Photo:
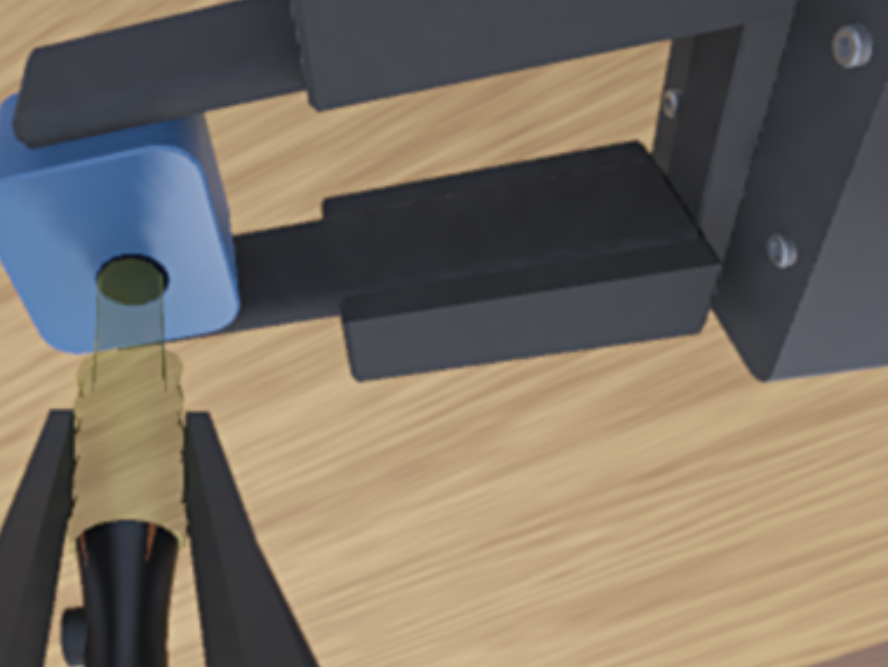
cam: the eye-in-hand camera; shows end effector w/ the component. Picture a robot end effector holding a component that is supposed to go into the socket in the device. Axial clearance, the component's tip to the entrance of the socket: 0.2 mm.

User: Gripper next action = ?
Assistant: It's lined up and straight, so push it straight in.
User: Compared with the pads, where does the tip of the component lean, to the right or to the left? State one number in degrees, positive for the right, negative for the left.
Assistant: 0
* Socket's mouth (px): (132, 280)
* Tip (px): (130, 281)
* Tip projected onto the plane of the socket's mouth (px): (130, 280)
